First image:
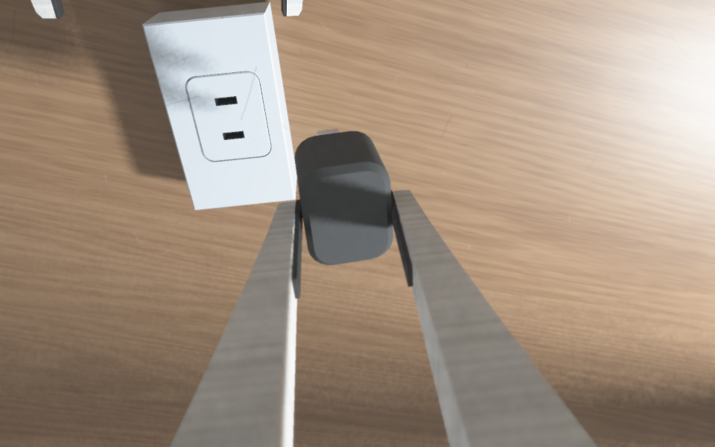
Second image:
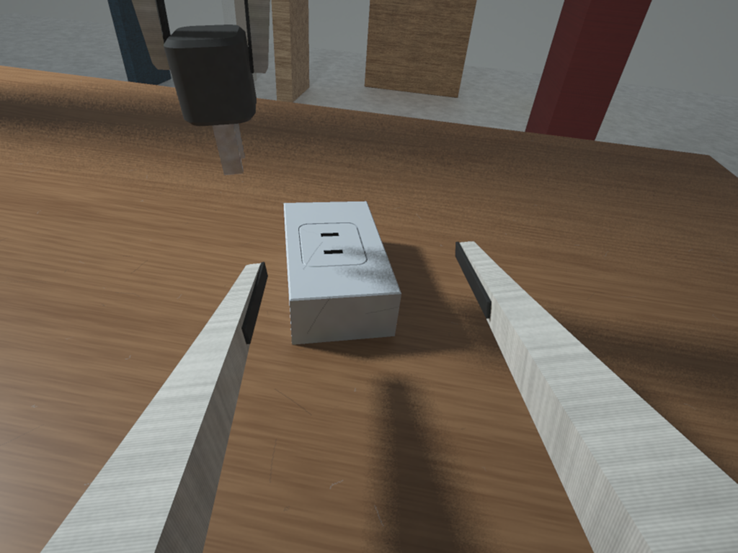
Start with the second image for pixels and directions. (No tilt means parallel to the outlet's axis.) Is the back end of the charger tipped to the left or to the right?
left
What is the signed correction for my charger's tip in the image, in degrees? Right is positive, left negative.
-5°
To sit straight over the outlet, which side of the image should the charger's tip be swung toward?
Left
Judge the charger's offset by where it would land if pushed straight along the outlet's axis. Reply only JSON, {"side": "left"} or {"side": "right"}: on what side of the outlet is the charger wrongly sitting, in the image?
{"side": "left"}
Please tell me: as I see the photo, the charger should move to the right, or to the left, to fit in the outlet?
To the right
